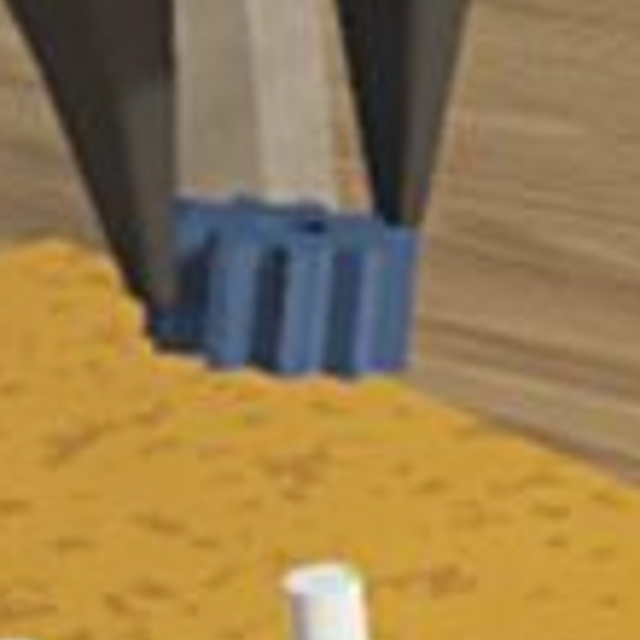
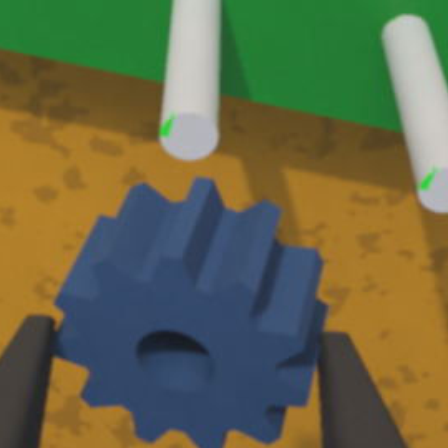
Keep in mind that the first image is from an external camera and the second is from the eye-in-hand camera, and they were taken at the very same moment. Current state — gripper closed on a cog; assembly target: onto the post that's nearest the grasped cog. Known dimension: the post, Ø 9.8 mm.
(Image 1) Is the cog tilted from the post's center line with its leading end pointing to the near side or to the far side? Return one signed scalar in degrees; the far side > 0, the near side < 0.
-7

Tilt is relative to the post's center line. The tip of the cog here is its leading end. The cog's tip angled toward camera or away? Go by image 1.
toward

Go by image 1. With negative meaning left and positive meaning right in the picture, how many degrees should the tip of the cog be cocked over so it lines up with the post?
11°

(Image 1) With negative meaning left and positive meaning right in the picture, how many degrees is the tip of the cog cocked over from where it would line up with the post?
-11°

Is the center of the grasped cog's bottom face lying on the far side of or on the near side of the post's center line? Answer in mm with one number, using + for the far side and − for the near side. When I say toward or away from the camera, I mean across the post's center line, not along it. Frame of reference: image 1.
-1.3

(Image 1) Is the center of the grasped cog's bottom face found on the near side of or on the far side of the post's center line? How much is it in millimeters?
1.3 mm to the near side

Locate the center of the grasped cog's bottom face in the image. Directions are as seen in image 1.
(275, 349)

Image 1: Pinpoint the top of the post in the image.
(322, 579)

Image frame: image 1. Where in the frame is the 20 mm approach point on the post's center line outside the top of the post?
(310, 439)

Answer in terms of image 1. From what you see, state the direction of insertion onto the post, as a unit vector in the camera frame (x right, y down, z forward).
[0.10, 0.95, 0.29]

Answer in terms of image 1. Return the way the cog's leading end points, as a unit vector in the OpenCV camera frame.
[-0.09, 0.98, 0.18]

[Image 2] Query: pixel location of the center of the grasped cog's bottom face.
(205, 277)

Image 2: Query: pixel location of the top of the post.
(188, 136)

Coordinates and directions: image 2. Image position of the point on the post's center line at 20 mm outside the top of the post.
(184, 211)

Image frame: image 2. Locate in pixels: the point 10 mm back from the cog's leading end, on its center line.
(188, 325)

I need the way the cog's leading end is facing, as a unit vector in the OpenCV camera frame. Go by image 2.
[0.30, -0.52, 0.80]

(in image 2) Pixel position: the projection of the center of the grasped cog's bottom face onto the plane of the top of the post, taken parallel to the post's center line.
(210, 141)

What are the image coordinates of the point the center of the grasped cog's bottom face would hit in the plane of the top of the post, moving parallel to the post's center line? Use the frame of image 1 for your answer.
(297, 585)
